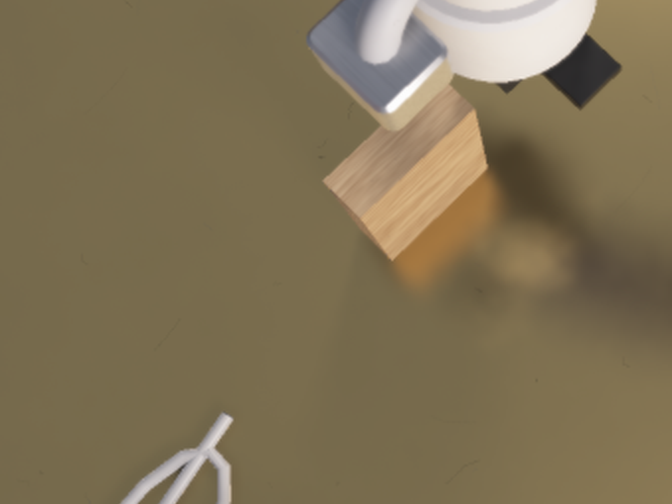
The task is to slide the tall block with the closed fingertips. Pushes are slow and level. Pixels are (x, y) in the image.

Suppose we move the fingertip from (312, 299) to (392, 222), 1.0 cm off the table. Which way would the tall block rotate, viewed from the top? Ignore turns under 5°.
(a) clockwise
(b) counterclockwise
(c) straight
c
